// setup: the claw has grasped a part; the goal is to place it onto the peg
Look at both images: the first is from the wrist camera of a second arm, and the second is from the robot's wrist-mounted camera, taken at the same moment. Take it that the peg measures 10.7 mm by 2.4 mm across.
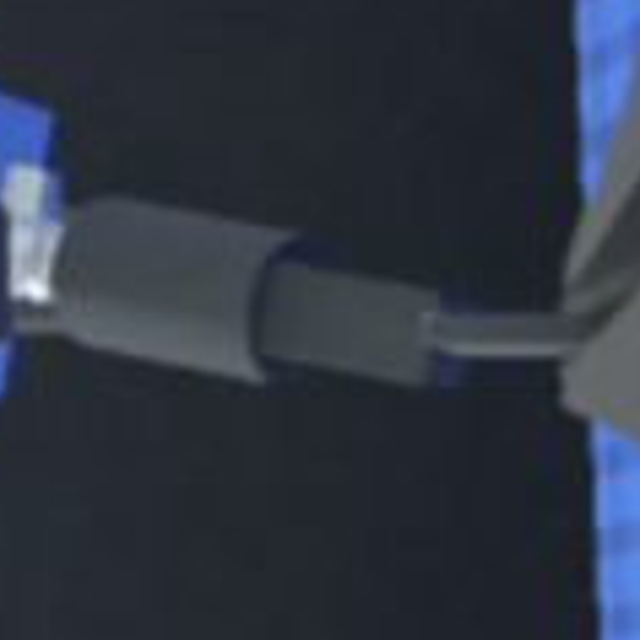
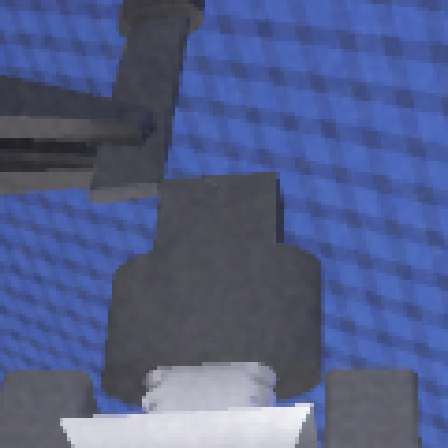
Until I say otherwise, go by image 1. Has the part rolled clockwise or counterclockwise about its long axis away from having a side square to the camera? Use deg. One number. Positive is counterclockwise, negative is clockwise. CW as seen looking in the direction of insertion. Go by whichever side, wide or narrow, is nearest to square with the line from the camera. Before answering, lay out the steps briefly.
Across its leading end, its midline runs from [442, 387] to [460, 299]
Square to the camera, that would run from [442, 387] to [460, 299]
So it's rolled about 0°
Answer: 0
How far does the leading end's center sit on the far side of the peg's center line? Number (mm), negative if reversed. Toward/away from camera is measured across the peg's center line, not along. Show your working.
Image 1: leading end at [451, 343], peg at [434, 334]
Image 2: leading end at [222, 193], peg at [124, 195]
Let g be the gap along the axis, d the offset away from image 1's camera, and s the offset downward in image 1
s ≈ 0.8 mm
In image 1 it looks -1.4 mm out along the axis: 0.97 g - 0.23 d = -1.4
In image 2 it looks 13.0 mm across the axis (right is positive): 0.95 d - 0.3 s = 13.0
Solving: g = 1.9 mm, d = 13.9 mm
Answer: 13.9
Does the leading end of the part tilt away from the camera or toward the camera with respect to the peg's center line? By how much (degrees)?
away, 1 deg
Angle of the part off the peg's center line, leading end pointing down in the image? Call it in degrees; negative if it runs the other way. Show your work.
Leading end at [451, 343]
30 mm back along its center line: [118, 274]
If it were straight, that would be at [114, 340]
The difference has a component of 65.9 px up in the image
At about 11.55 px/mm, that's 65.9 / 11.55 = 5.7 mm
Its tail end leans asin(5.7 / 30) = 11° that way, so its leading end points down in the image
Answer: 11
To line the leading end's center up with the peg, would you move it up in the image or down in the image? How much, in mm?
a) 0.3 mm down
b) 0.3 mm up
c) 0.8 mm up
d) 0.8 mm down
c
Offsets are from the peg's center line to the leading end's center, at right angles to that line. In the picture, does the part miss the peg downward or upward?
It misses downward in the picture.
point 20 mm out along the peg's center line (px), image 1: [191, 332]
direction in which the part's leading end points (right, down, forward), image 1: [0.96, 0.22, -0.17]
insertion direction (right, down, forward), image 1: [0.98, 0.03, -0.21]
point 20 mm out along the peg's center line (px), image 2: [106, 289]
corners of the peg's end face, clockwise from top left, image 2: [90, 196], [156, 187], [158, 194], [93, 203]
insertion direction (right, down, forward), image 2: [-0.01, -0.71, 0.70]
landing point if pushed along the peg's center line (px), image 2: [223, 185]
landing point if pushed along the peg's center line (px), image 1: [472, 343]
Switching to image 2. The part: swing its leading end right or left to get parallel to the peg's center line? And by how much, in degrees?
right, 2 deg
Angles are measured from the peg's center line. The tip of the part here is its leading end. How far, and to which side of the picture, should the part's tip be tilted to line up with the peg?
2° to the right
